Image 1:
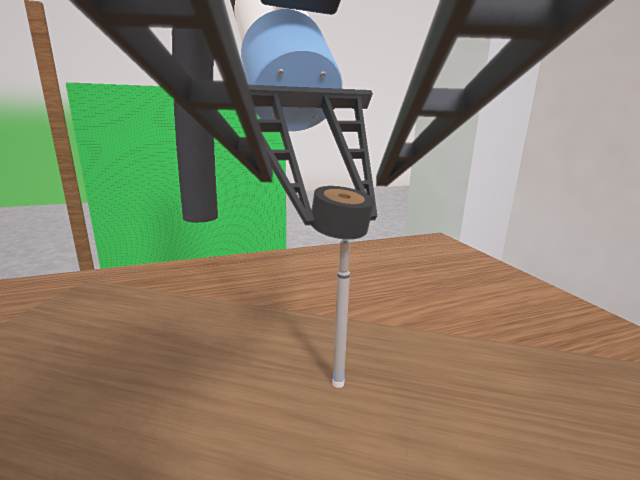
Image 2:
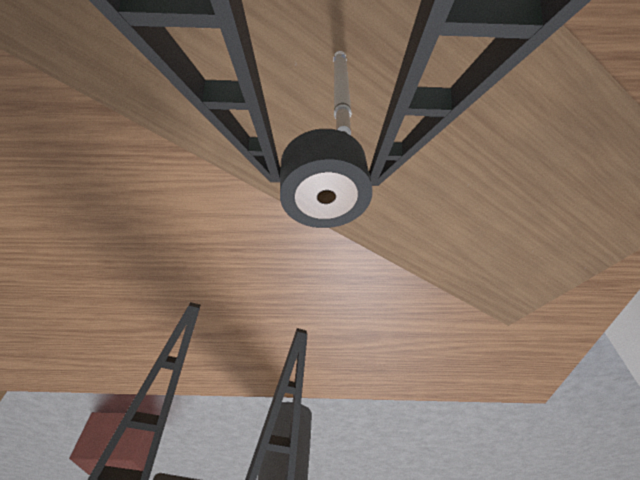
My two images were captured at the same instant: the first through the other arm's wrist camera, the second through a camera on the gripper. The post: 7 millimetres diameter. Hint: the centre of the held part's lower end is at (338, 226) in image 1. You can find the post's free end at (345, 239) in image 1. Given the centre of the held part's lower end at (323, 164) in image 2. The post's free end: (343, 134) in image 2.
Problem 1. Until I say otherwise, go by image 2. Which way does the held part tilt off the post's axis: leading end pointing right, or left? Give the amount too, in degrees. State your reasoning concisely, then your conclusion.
Leading end at (323, 164)
20 mm back along its center line: (326, 195)
If it were straight, that would be at (322, 189)
The difference has a component of 3.8 px right
At about 2.44 px/mm, that's 3.8 / 2.44 = 1.6 mm
Its rear end leans asin(1.6 / 20) = 5° that way, so its leading end points left
Answer: 5° left
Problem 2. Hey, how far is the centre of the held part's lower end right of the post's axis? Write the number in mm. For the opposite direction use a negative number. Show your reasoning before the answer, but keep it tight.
Leading end at (323, 164), post at (343, 134)
Gap along the axis ≈ 12.6 mm
Pushed straight on, it lands at (323, 150)
Its miss has a component of 19.7 px left
Scale that way ≈ 2.15 px/mm
Offset = 19.7 / 2.15 = 9.2 mm
Answer: -9.2
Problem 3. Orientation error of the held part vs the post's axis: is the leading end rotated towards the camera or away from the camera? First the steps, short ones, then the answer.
If it were straight, the held part would be seen about 30° from end-on
It's seen about 39° from end-on
Its rear end leans 39 - 30 = 9° away from the camera, so its leading end points towards the camera
Answer: towards
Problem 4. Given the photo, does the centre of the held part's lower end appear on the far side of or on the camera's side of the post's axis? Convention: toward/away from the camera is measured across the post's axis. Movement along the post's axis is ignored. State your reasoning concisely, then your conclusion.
Image 2: leading end at (323, 164), post at (343, 134)
Image 1: leading end at (338, 226), post at (345, 239)
Let g be the gap along the axis, d the offset away from image 2's camera, and s the offset to the right in image 2
s ≈ -9.1 mm
In image 2 it looks 12.1 mm out along the axis: 0.43 g + 0.9 d + 0.05 s = 12.1
In image 1 it looks 8.3 mm out along the axis: 0.94 g - 0.29 d + 0.14 s = 8.3
Solving: g = 12.6 mm, d = 7.9 mm
Answer: far side
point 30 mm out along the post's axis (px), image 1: (347, 196)
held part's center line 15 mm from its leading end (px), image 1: (342, 205)
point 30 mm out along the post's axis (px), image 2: (345, 168)
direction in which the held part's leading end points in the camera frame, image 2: [-0.05, -0.76, 0.64]
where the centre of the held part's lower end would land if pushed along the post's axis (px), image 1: (337, 245)
